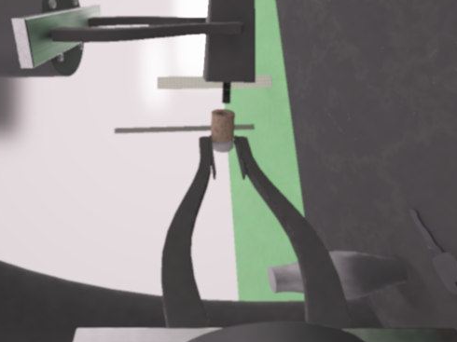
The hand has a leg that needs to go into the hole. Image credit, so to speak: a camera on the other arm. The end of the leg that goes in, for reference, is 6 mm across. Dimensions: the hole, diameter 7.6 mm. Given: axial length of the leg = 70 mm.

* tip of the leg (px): [226, 102]
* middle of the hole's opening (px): [223, 112]
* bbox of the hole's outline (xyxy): [216, 110, 229, 115]
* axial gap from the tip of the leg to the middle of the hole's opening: 4 mm
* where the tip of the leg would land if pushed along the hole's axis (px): [225, 109]
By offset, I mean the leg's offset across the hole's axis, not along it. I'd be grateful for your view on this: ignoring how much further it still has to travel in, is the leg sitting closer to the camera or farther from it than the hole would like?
farther
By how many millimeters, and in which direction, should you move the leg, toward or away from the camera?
7 mm toward the camera
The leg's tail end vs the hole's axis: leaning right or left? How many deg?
0°
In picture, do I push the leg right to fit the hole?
No
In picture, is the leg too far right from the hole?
Yes
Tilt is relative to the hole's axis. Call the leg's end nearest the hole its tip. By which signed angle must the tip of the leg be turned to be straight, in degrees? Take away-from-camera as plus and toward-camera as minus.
+7°
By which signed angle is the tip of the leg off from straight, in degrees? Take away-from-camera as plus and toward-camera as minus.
-7°
